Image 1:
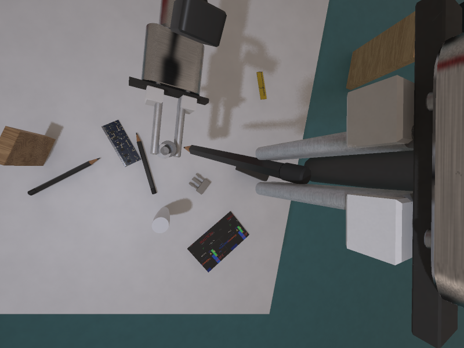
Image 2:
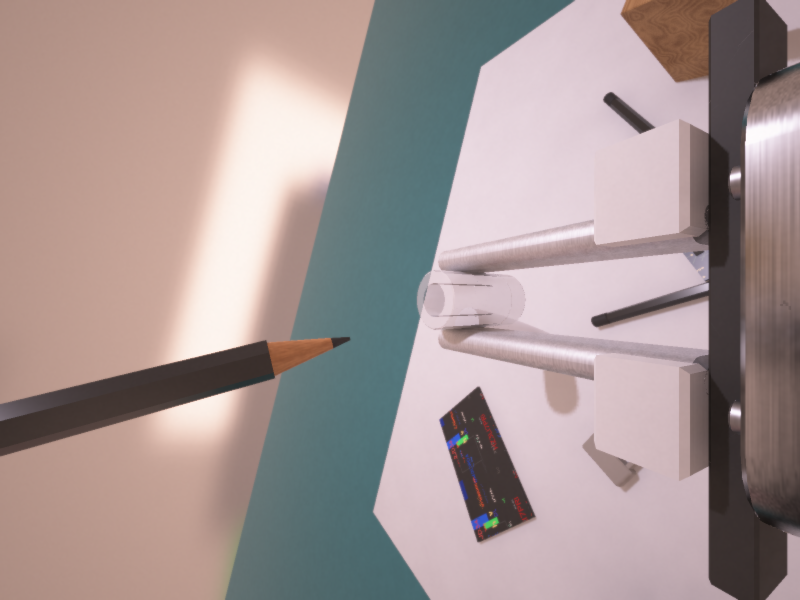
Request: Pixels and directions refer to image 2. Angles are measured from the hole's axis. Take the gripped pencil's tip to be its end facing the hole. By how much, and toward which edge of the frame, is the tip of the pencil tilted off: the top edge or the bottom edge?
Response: 11° toward the top edge
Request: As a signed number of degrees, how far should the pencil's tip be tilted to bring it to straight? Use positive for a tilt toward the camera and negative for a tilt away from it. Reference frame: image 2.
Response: -11°
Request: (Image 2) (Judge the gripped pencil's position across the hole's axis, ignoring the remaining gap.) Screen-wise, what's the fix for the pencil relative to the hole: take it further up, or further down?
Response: Take it further up on the screen.
